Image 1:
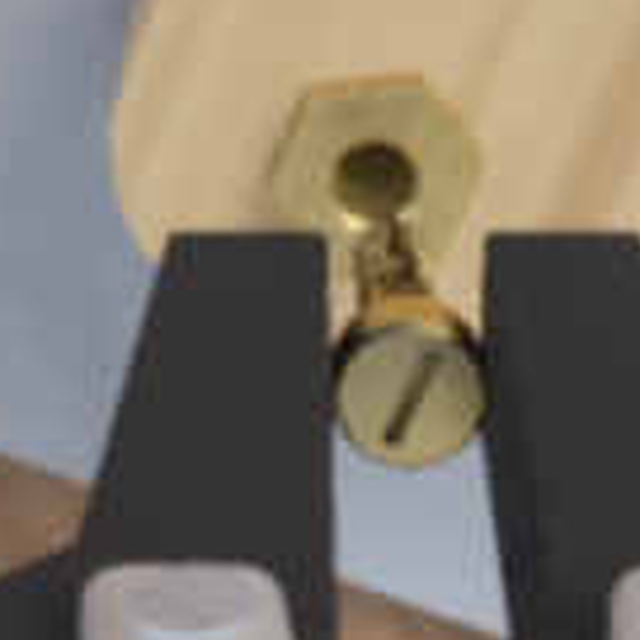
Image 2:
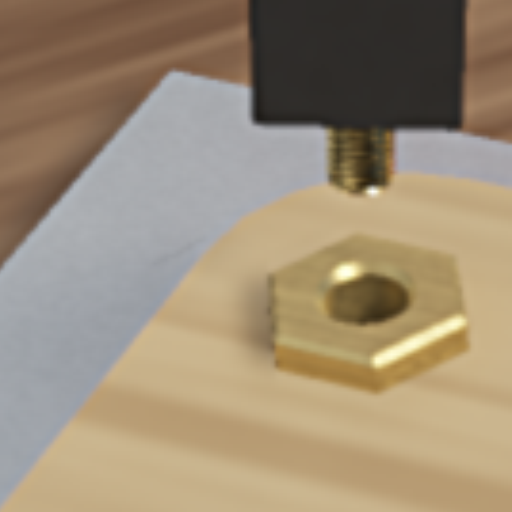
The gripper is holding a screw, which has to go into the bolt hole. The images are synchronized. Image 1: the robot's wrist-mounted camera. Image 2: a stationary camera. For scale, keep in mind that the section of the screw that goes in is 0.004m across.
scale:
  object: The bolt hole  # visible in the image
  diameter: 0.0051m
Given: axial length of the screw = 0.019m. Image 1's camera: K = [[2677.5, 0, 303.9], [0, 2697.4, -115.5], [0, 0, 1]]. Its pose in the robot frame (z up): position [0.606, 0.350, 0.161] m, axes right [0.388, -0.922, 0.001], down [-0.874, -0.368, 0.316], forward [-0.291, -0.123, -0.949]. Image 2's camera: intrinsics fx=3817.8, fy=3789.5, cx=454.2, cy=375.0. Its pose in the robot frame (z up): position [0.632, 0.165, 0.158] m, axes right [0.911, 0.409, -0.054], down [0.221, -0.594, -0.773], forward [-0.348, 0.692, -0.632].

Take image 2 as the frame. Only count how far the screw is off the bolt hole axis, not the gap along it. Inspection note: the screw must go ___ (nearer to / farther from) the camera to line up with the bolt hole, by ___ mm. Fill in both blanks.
Farther from, 0.6 mm
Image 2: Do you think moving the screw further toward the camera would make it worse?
Yes
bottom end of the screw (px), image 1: (389, 249)
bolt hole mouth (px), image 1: (374, 185)
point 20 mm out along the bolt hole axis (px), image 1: (384, 354)
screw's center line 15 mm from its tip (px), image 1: (406, 365)
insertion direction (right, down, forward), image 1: [0.00, -0.32, 0.95]
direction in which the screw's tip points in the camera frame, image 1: [-0.02, -0.24, 0.97]
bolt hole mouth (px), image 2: (365, 293)
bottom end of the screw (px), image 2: (360, 176)
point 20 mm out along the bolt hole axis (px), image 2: (340, 11)
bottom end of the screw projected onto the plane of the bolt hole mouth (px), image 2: (371, 299)
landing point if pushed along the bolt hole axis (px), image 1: (384, 179)
